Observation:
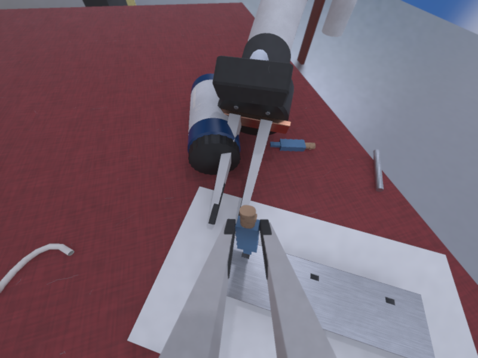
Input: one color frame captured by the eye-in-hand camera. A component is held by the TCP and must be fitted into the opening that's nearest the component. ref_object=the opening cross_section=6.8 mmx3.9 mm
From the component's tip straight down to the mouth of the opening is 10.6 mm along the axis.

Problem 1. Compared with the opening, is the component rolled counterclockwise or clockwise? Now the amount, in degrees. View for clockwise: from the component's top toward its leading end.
Unclear from this view: probably between 12° clockwise and 19° counterclockwise. I'd look again from closer, or from another side.
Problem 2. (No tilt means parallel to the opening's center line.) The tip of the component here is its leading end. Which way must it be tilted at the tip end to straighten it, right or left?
left
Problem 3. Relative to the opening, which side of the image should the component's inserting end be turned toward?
Left
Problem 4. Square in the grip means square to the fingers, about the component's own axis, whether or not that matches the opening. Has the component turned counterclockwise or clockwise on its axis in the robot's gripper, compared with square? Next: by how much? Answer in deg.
Hard to tell from this view: probably between 20° clockwise and 12° counterclockwise. I'd look again from closer, or from another side.
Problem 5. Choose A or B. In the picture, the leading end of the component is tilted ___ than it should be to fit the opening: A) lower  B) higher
A
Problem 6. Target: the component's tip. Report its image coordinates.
(247, 251)
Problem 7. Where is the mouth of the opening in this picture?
(245, 255)
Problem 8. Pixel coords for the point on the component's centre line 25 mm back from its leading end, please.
(247, 238)
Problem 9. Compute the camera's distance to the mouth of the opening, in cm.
16.6 cm
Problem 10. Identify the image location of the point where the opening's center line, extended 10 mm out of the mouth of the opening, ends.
(246, 253)
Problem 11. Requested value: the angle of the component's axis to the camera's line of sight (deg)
20
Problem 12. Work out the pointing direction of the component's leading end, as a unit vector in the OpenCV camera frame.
[0.04, 0.68, 0.73]
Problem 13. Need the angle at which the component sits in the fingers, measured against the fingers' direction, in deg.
55
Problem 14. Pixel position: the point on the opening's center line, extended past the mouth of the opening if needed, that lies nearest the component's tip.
(246, 253)
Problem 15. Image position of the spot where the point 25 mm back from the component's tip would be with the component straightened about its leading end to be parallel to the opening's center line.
(250, 245)
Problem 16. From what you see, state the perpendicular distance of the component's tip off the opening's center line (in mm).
1.5
